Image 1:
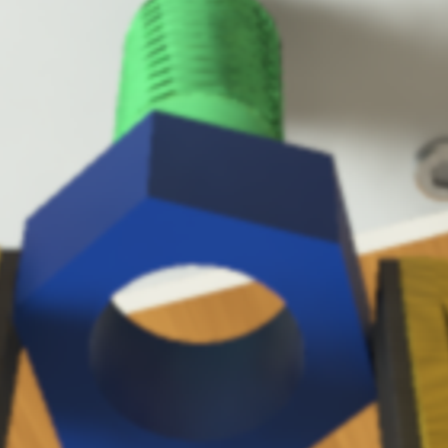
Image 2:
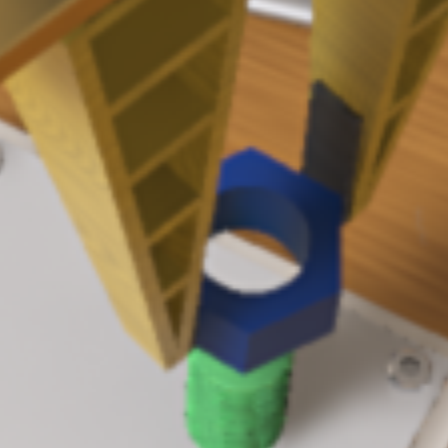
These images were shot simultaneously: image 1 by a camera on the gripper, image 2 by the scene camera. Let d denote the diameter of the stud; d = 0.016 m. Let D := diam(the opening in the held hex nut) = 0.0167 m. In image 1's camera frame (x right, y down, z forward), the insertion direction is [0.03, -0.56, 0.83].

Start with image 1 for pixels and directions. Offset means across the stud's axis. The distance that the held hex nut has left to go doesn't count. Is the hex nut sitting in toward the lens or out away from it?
in

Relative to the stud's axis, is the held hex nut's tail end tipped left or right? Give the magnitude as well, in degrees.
0.1° left

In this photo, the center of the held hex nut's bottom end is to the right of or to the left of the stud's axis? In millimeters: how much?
0.4 mm right
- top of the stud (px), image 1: [197, 172]
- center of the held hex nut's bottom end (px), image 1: [199, 259]
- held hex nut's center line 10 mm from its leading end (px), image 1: [197, 329]
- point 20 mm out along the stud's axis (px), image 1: [194, 290]
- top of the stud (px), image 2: [242, 342]
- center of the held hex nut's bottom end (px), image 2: [244, 281]
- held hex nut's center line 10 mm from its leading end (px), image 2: [248, 249]
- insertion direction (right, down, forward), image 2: [-0.01, 0.61, 0.79]
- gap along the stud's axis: 16.9 mm
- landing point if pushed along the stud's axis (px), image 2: [239, 335]
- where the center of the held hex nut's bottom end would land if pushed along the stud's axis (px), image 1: [202, 161]
